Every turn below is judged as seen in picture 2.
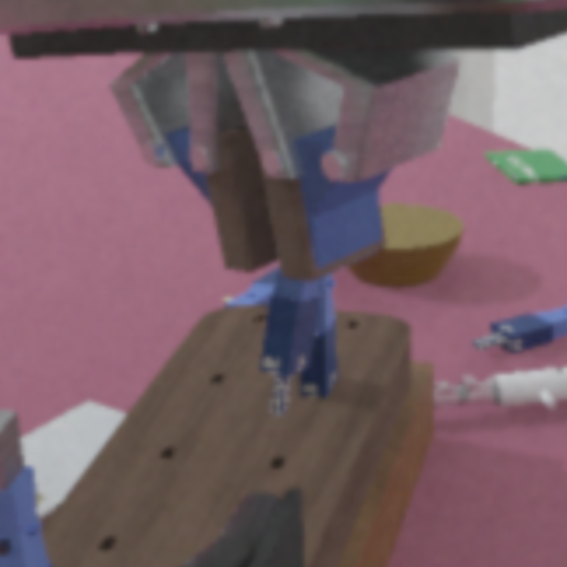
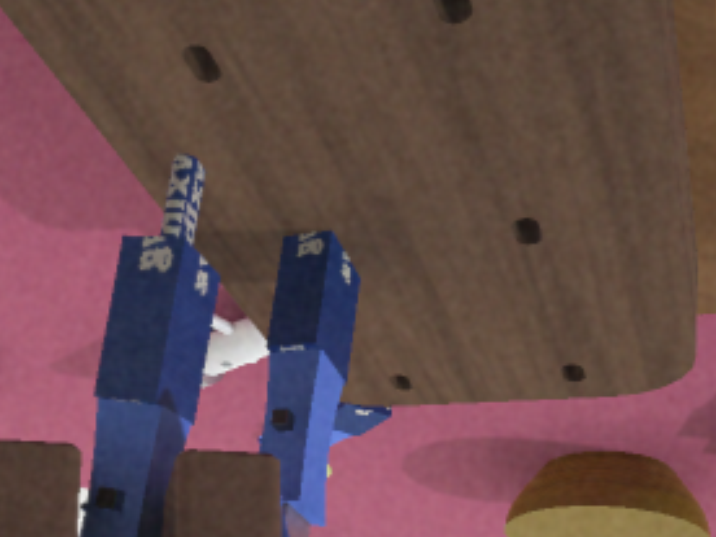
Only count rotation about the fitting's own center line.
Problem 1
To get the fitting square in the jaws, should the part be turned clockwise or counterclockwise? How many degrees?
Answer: clockwise, 25°
